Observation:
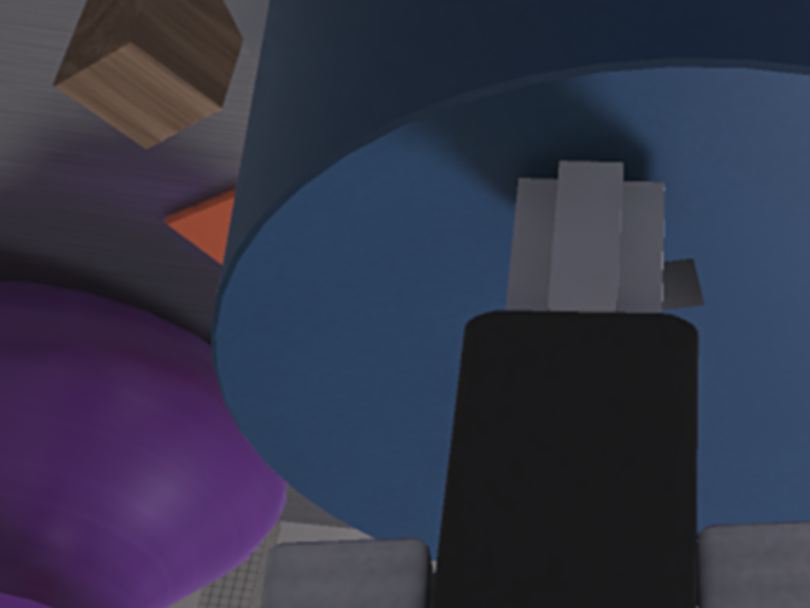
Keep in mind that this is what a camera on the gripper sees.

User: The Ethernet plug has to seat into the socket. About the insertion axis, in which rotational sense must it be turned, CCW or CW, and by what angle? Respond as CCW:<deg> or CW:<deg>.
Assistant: CCW:10
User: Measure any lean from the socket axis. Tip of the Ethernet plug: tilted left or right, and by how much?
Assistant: Right by 3°
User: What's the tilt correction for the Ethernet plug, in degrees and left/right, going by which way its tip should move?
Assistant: 3° left
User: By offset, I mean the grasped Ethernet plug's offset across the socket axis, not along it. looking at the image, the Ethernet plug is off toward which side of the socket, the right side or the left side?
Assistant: the left side
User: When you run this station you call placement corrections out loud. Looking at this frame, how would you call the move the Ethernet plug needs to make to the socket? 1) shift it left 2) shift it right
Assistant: 2
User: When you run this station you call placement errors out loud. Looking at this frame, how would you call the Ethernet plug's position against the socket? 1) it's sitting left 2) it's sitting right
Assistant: 1
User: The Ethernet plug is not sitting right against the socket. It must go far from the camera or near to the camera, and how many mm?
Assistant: Far from the camera, by 14 mm.
